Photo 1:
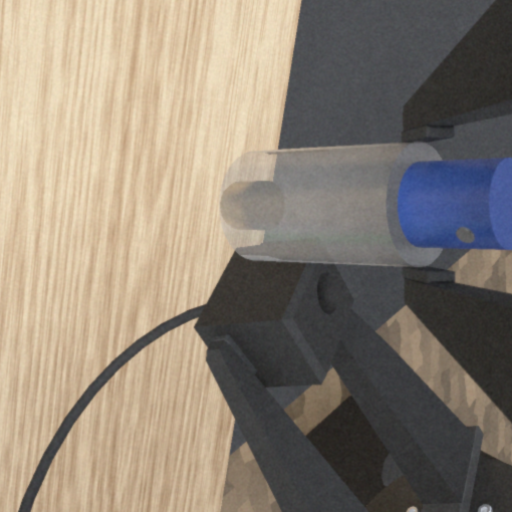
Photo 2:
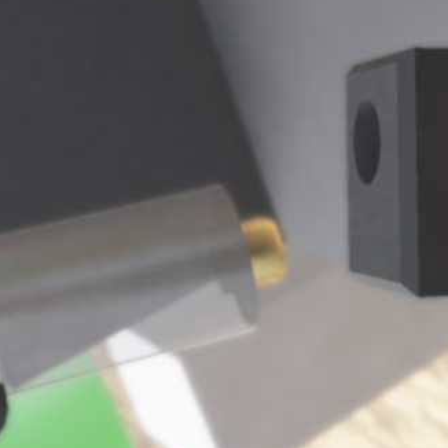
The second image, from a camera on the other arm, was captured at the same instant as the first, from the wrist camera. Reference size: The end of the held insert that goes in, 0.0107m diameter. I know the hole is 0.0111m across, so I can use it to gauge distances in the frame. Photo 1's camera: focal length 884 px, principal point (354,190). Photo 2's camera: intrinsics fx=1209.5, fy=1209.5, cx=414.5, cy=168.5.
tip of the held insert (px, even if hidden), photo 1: (234,205)
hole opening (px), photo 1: (327,293)
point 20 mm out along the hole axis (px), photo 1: (397,286)
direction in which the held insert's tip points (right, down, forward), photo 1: [-0.81, 0.01, 0.59]
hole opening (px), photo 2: (366,141)
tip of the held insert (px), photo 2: (276,247)
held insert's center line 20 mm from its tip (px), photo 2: (154,278)
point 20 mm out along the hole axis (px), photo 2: (211,142)
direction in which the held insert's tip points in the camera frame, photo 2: [0.92, -0.22, 0.33]
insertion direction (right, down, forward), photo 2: [0.94, -0.01, 0.35]
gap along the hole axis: 1 mm
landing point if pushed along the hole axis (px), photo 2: (284,246)
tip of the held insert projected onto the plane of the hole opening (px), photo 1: (230,206)
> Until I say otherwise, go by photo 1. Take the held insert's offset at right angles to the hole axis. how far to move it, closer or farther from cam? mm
farther, 40 mm
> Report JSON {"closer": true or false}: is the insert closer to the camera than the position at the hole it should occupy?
{"closer": true}
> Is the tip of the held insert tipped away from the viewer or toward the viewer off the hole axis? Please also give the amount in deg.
10° away
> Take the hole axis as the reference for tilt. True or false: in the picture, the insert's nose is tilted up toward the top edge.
True
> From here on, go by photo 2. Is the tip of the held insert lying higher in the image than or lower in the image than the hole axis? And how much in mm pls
15 mm lower
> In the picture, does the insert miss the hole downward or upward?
It misses downward in the picture.
